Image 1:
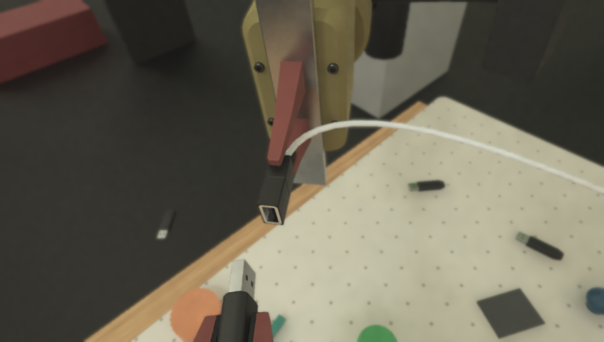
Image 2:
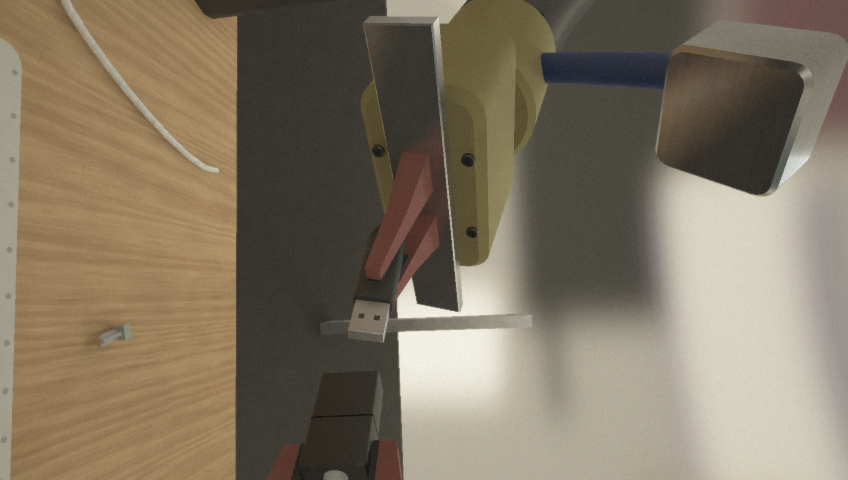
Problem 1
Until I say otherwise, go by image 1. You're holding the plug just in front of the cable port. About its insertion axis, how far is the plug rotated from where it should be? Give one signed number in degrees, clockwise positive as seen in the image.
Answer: -10.3°

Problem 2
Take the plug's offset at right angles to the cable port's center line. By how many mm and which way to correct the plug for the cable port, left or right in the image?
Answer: 4.1 mm right

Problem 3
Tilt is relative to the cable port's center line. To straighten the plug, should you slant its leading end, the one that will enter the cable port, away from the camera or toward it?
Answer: toward

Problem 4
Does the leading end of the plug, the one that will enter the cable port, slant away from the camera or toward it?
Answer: away

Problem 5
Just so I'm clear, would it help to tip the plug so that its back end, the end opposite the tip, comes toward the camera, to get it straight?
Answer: No

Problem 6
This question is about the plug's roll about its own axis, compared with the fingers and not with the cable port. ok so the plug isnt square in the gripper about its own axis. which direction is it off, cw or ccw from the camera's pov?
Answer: ccw

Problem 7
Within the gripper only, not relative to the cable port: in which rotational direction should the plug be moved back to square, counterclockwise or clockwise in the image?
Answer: Clockwise

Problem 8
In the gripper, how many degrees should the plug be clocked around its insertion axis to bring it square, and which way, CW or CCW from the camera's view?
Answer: 10.3° CW

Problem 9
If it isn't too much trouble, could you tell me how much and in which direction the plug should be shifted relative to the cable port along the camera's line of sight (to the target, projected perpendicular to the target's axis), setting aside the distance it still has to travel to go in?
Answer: 1.4 mm toward the camera

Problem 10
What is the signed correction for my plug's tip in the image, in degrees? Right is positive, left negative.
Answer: 9.4°

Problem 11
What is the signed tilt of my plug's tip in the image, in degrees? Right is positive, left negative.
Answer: -9.4°

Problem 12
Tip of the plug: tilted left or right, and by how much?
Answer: Left by 9.4°
